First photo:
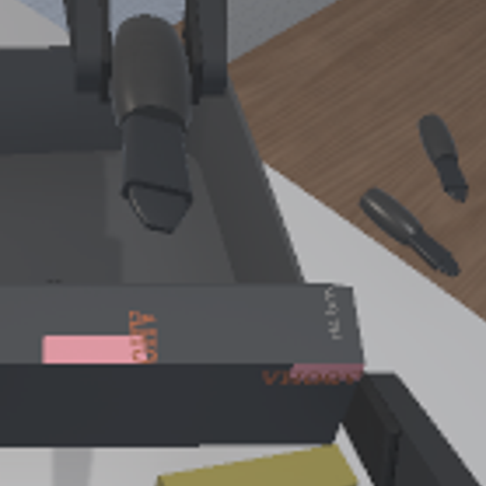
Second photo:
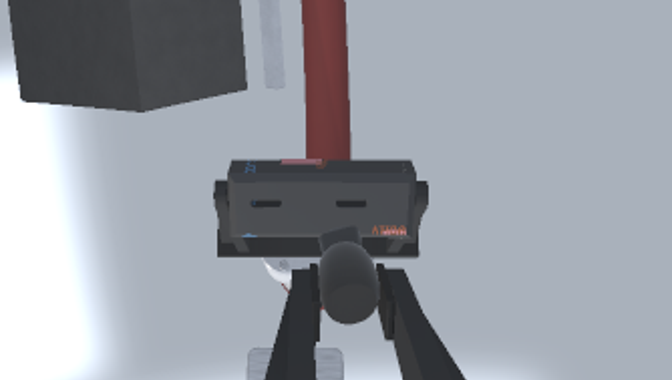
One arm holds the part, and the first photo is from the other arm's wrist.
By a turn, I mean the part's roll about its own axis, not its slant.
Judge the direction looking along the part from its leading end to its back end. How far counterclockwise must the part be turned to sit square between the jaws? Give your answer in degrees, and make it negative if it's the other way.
16
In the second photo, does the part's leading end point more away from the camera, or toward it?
Away
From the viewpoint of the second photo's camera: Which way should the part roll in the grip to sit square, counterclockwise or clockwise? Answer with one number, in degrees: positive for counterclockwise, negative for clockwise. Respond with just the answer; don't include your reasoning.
-16
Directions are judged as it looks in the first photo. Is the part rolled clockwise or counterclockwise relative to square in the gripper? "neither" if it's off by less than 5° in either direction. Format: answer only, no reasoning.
Clockwise
